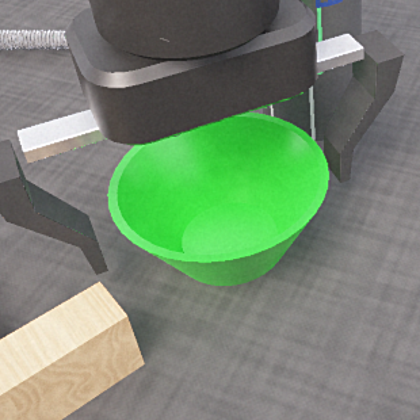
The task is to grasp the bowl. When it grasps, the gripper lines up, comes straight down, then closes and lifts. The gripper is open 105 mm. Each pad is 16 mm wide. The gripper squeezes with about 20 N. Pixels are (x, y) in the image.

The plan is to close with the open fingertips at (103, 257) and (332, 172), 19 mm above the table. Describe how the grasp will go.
It's held firmly, and lifts cleanly.
